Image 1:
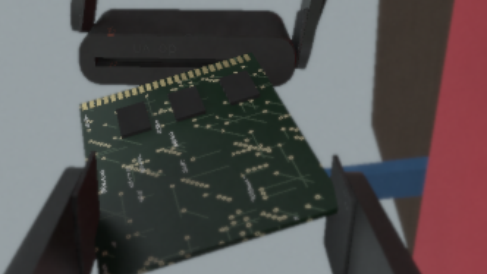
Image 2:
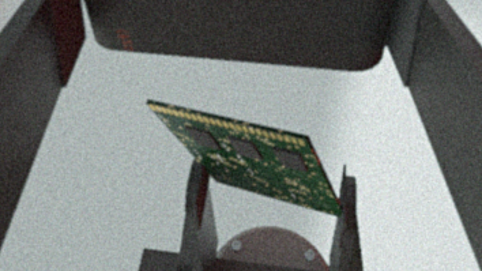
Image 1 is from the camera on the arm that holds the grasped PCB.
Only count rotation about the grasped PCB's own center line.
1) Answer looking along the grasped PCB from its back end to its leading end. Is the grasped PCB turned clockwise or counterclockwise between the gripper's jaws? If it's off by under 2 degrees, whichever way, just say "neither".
counterclockwise
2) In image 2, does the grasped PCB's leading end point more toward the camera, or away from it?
toward
